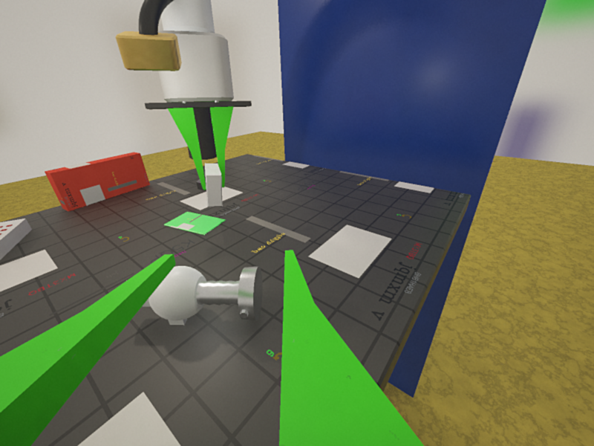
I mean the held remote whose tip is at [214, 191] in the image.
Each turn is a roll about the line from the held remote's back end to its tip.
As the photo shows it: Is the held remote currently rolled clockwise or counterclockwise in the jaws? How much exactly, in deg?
6 deg clockwise
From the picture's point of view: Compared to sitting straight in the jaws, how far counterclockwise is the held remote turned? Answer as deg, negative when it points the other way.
-6
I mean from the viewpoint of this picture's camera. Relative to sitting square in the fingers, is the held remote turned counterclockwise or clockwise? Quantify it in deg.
6 deg clockwise
